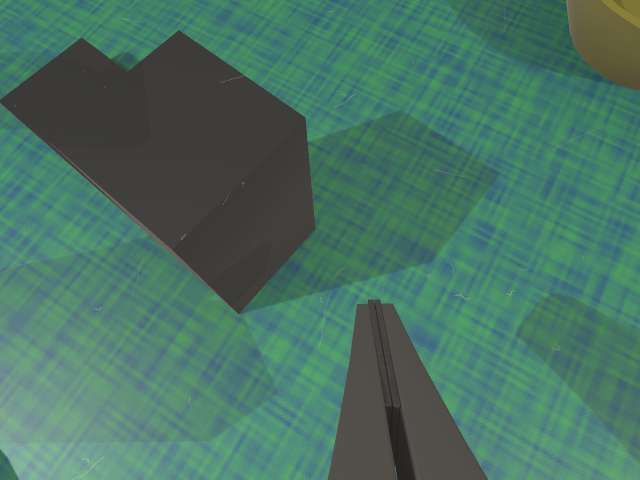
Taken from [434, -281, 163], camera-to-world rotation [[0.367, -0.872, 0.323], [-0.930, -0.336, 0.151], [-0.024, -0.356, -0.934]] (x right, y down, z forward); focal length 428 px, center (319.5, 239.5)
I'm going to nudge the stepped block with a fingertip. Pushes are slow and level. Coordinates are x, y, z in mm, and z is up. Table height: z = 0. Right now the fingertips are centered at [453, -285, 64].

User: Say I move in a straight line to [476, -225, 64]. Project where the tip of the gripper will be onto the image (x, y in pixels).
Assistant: [189, 163]

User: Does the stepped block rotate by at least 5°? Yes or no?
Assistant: No
